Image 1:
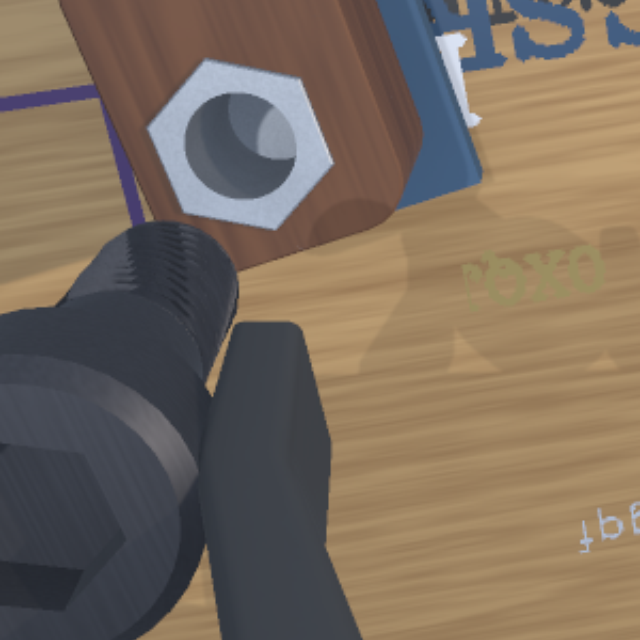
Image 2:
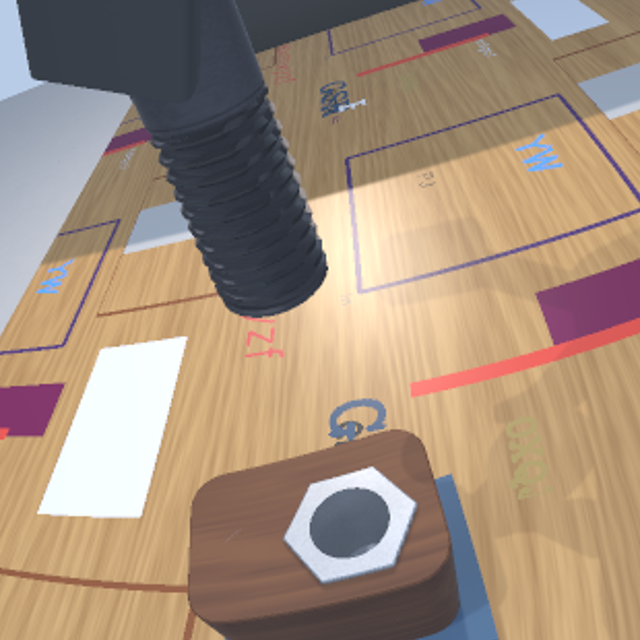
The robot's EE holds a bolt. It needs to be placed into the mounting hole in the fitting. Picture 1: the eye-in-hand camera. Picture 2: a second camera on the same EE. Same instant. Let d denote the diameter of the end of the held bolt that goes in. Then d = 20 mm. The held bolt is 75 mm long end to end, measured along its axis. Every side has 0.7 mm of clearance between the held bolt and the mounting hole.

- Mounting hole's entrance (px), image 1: (240,146)
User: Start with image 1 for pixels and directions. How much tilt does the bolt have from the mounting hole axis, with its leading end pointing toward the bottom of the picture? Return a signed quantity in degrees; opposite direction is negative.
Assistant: 0
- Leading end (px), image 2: (275,282)
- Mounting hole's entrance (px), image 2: (349,522)
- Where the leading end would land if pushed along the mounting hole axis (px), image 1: (274,165)
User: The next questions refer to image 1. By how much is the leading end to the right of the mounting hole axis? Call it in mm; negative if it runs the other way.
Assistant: 6
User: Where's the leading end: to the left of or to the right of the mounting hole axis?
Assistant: Right
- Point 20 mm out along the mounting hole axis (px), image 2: (333,488)
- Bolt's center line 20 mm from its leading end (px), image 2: (237,184)
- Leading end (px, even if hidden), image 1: (167,286)
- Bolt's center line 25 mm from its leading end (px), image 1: (132,344)
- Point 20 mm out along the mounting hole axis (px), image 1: (218,167)
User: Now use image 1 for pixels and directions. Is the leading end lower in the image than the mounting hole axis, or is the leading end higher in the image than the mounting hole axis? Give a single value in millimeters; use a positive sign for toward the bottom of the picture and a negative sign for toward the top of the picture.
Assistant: 4
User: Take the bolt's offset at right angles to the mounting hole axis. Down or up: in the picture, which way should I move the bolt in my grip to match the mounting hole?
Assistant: up
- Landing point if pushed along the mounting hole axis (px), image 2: (367,501)
